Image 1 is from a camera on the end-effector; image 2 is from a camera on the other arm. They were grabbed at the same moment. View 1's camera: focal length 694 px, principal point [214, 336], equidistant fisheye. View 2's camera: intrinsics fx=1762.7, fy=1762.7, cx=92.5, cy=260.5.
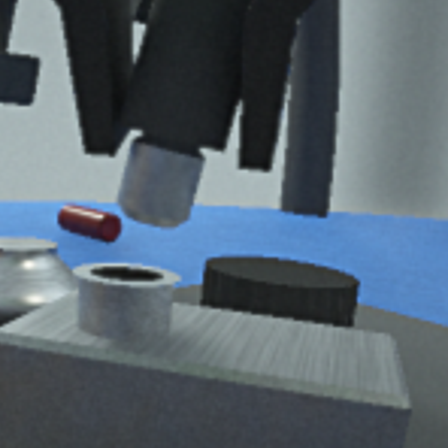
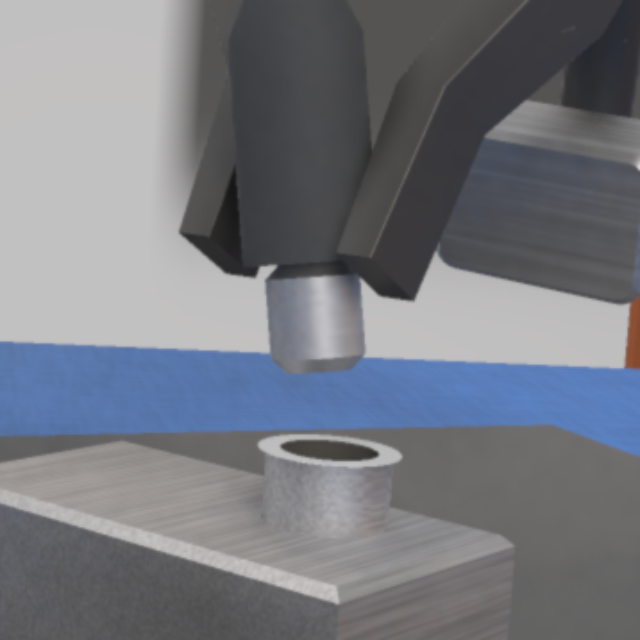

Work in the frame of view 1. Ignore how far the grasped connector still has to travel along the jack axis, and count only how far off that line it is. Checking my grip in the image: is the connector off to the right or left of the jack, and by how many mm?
Right, 3 mm
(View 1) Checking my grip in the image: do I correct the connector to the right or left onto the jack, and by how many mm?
Left, 3 mm
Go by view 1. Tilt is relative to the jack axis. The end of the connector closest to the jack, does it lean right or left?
It leans left.
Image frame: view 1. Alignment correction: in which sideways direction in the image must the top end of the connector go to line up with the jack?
Left
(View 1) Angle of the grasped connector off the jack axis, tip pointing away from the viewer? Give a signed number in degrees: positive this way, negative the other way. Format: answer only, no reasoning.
3
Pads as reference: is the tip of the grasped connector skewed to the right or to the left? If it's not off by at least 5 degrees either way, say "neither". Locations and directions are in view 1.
left
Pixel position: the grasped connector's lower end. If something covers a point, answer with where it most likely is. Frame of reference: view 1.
[149, 221]
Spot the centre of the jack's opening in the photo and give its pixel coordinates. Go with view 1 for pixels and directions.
[126, 274]
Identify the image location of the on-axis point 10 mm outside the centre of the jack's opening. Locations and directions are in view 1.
[131, 215]
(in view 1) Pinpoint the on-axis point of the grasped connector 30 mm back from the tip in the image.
[198, 42]
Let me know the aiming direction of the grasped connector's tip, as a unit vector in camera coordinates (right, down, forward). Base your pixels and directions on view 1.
[-0.27, 0.92, 0.29]
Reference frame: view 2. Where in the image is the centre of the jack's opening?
[329, 450]
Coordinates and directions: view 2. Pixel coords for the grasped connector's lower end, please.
[319, 370]
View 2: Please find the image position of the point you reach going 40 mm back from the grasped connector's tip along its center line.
[296, 62]
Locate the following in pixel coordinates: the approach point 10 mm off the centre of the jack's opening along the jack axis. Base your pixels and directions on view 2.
[335, 373]
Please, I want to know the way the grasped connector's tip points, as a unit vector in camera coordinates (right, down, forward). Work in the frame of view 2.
[0.07, 1.00, -0.01]
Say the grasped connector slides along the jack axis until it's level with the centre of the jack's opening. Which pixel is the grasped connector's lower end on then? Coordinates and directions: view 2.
[313, 443]
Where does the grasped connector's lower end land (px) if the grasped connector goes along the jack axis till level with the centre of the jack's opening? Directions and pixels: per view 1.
[144, 278]
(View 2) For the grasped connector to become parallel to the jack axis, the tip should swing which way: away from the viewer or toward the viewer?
away
